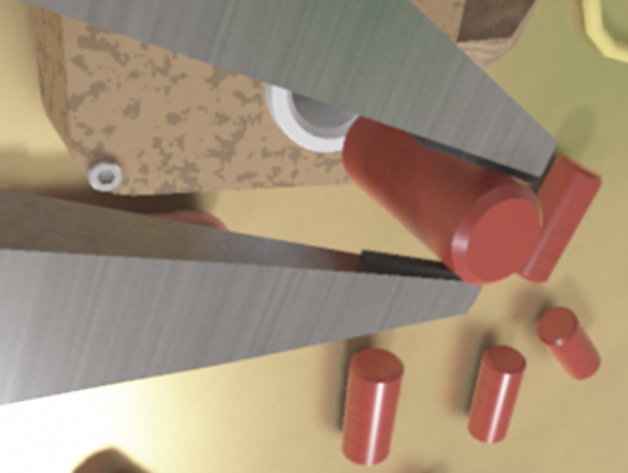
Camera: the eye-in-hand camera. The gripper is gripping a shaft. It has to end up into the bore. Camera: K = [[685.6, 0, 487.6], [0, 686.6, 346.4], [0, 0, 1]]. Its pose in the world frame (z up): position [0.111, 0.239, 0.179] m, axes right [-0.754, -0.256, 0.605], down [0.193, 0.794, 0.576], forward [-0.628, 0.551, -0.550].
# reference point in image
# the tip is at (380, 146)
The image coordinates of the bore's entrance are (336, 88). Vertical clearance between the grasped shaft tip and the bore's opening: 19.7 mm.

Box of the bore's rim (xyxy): [294, 42, 374, 131]
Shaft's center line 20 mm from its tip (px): (423, 179)
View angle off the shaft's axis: 35°
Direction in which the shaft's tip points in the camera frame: [-0.57, -0.54, 0.62]
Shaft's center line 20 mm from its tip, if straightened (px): (428, 184)
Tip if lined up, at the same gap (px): (378, 120)
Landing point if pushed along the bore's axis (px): (338, 113)
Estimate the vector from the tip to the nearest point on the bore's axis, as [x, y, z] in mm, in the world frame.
[1.7, -6.0, 0.0]
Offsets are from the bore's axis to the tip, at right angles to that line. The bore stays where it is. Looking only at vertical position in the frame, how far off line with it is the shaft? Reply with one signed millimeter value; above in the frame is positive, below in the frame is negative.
-4.3 mm
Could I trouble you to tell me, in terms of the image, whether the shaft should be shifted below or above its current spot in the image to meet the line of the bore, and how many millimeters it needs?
Above, 4.3 mm
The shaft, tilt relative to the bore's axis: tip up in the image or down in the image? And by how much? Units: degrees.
1° down
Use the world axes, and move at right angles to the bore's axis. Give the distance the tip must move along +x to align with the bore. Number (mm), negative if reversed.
1.7
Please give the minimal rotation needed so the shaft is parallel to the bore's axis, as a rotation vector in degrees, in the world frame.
[-3, -4, 0]
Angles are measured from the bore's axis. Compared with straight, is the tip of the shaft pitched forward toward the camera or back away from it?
The tip is pitched back away from the camera.
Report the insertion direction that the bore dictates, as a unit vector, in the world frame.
[0.00, 0.00, -1.00]
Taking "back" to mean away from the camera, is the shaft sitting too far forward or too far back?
too far back
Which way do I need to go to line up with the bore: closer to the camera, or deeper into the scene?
Closer to the camera.
